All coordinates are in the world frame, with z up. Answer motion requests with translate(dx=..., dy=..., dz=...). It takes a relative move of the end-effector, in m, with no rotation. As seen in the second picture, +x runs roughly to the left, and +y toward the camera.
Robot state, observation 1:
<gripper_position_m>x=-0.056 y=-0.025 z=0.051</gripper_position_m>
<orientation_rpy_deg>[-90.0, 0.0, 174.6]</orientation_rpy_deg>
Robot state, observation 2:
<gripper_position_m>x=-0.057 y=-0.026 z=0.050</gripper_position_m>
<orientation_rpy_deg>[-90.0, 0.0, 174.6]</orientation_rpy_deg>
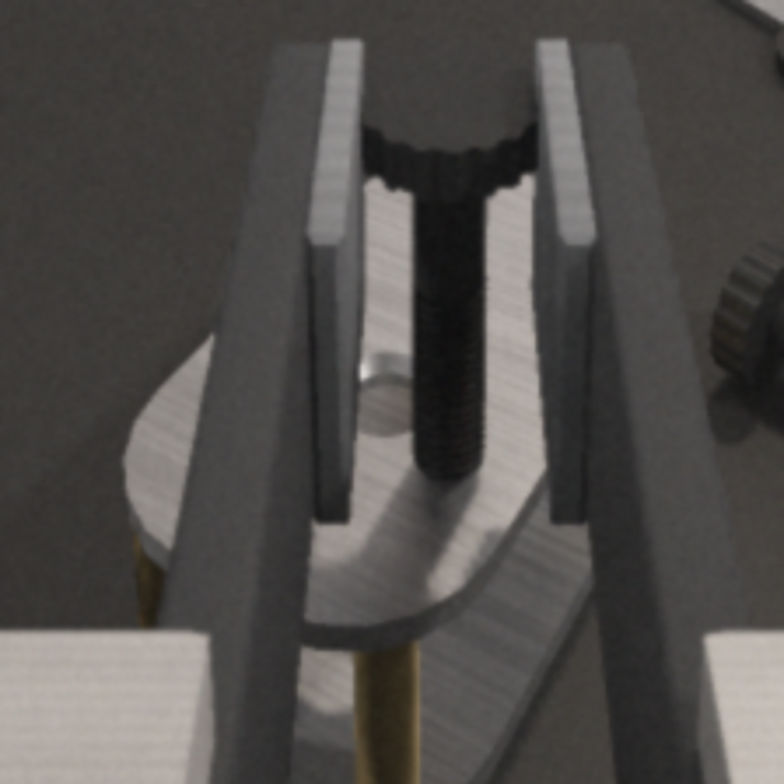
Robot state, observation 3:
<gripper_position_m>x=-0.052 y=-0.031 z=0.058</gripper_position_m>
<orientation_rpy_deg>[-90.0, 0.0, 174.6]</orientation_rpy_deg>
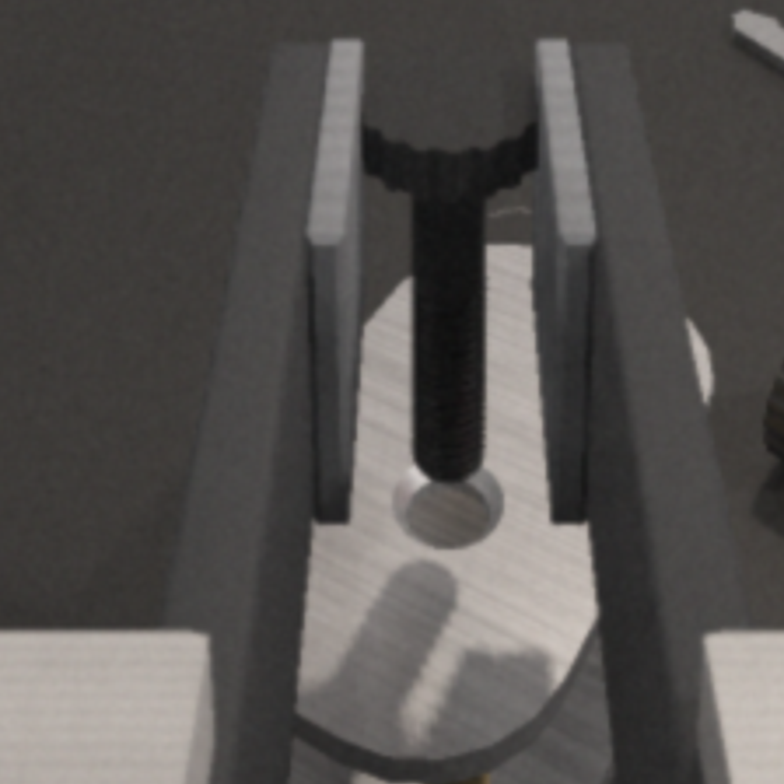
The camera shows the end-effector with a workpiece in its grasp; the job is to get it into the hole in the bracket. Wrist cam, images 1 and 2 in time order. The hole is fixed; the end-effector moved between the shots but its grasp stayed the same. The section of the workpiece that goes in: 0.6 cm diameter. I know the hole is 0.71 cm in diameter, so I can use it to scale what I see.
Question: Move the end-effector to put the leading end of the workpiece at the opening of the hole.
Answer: translate(dx=0.000, dy=-0.004, dz=-0.009)

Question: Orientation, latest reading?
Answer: [-90.0, 0.0, 174.6]

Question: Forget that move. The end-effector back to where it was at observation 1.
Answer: translate(dx=-0.004, dy=0.006, dz=-0.007)
